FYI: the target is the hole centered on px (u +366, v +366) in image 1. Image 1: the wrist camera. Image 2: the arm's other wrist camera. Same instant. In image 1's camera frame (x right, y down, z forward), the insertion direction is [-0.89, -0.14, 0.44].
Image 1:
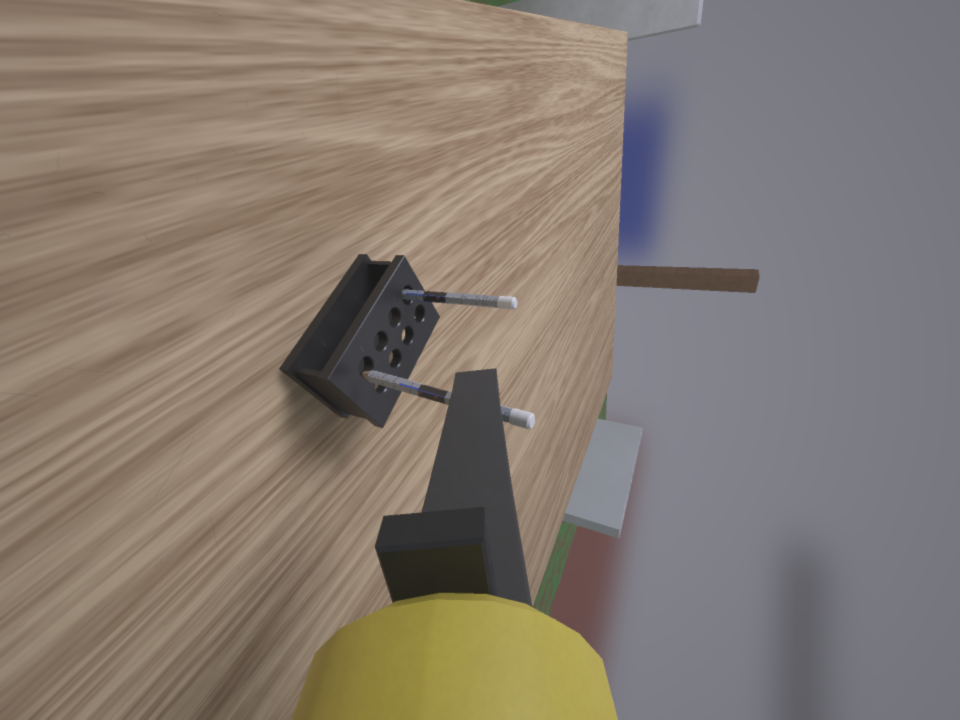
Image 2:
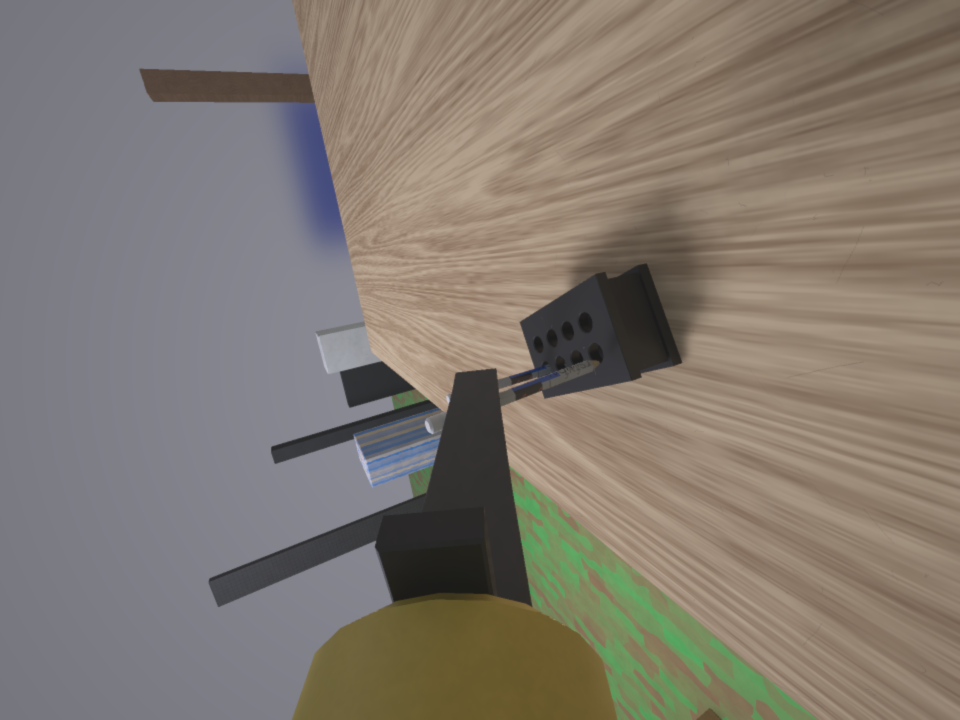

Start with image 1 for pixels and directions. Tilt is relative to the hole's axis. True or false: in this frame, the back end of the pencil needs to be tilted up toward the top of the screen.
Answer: True

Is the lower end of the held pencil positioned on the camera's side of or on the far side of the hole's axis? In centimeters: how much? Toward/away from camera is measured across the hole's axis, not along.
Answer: Camera's side, 0.8 cm

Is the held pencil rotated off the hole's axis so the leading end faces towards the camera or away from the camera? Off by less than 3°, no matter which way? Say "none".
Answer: Away
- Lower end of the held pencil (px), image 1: (360, 372)
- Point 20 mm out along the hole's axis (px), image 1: (394, 372)
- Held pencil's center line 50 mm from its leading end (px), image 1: (432, 393)
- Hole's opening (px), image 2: (595, 353)
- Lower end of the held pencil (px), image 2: (600, 361)
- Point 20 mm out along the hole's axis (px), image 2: (566, 362)
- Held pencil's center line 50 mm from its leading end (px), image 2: (527, 389)
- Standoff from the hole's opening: 0.4 cm
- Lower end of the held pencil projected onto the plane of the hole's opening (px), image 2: (606, 359)
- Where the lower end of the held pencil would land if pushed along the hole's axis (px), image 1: (355, 371)
